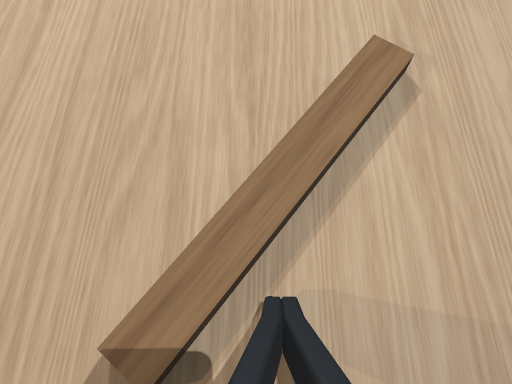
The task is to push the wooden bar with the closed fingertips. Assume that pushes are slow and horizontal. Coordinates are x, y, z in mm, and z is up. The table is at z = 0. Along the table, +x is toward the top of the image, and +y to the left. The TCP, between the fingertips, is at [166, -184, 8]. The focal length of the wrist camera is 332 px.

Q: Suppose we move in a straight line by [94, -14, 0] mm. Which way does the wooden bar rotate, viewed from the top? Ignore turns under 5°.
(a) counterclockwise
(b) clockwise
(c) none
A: c
